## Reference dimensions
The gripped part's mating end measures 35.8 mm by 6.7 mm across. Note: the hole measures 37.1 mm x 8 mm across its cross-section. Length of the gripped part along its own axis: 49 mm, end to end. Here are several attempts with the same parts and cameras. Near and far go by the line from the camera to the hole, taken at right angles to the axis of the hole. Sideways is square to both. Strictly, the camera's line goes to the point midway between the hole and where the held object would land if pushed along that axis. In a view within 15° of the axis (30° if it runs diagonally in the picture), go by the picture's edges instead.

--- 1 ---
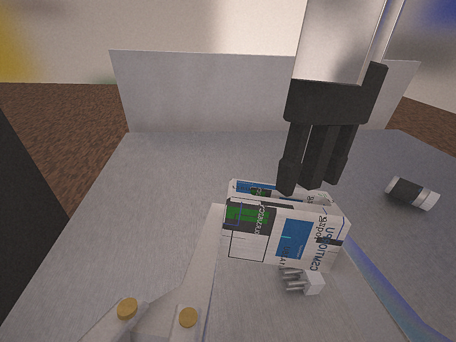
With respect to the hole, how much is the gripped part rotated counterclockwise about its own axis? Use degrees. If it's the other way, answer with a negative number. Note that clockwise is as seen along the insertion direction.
33
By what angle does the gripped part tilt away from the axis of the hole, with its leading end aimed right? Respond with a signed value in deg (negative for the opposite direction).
1
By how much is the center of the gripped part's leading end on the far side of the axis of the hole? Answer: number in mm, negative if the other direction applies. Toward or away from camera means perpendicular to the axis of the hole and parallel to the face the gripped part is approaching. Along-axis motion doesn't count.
-2
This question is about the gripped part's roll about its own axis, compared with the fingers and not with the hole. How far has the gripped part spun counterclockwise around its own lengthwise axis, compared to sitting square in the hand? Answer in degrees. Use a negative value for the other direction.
-24

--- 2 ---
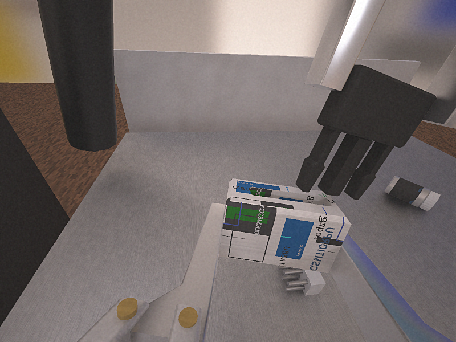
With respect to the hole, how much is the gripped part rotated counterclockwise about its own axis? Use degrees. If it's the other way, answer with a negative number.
16
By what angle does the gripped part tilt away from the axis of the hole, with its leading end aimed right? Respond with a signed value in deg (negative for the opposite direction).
-8
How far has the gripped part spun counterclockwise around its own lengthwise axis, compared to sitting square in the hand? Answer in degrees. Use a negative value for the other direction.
13

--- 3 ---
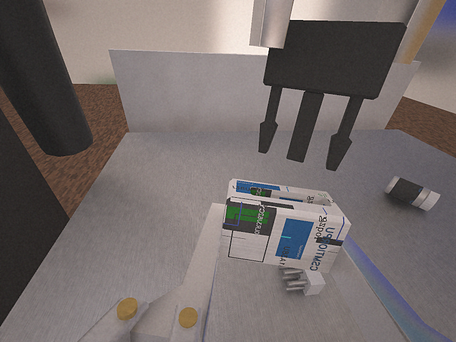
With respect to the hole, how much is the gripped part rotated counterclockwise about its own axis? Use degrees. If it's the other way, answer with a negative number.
-19
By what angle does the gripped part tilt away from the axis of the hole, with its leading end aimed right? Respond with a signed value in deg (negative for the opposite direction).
-1
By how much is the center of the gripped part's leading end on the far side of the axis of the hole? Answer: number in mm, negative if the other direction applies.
1
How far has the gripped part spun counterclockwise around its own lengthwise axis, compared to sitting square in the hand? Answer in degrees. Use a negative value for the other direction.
-30

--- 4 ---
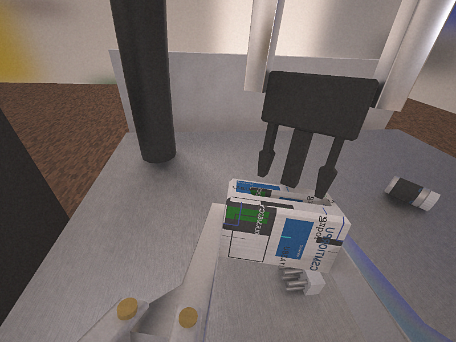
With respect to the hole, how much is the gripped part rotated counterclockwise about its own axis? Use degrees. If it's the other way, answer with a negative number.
-29
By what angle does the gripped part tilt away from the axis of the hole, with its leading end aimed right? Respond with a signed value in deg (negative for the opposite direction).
0
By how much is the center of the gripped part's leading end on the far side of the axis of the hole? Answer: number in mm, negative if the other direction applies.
6
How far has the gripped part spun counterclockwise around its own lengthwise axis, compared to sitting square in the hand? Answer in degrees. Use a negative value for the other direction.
-15

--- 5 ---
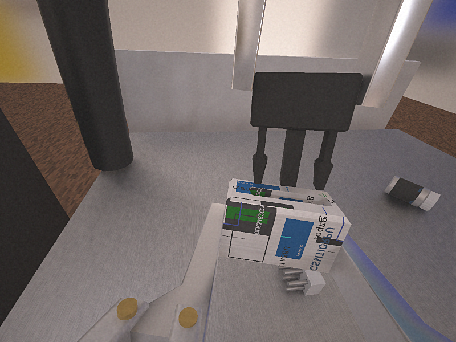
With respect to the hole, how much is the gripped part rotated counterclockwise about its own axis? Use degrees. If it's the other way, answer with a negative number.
-6
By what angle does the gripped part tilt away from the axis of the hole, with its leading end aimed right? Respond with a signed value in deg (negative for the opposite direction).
5
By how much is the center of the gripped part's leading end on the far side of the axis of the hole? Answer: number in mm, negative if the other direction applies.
6
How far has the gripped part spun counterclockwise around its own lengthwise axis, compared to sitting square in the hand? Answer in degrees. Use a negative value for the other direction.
-5

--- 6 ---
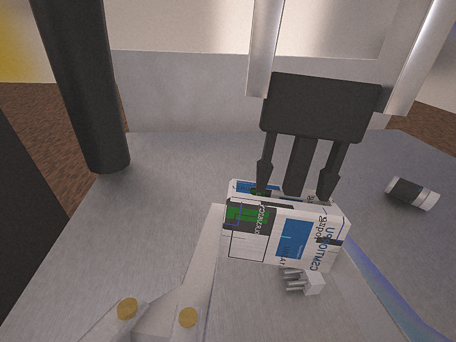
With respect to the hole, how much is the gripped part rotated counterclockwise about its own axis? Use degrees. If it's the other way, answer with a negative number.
0
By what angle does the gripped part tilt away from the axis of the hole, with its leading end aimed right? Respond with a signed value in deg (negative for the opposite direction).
0
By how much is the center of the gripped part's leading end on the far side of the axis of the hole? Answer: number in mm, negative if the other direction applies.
0
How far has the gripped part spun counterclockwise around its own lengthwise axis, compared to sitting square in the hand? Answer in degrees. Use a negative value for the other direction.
0
